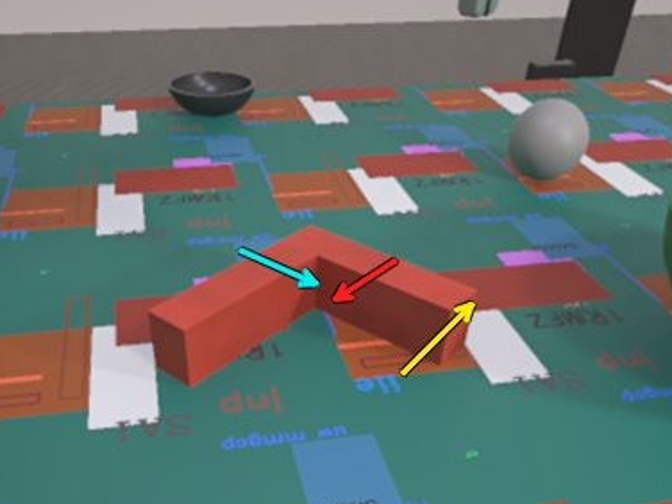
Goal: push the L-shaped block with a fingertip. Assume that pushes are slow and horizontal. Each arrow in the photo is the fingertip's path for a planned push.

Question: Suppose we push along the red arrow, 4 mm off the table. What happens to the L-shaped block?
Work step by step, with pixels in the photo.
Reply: The push goes from [394, 261] to [335, 299].
In the photo, it goes mostly left.
The center of mass is at [309, 299]. Projected to the push's height, it's at [309, 319].
The push's line passes through the center of mass.
Pushing left, through the center of mass, slides it with almost no turn.
Answer: It slides along with almost no turn.
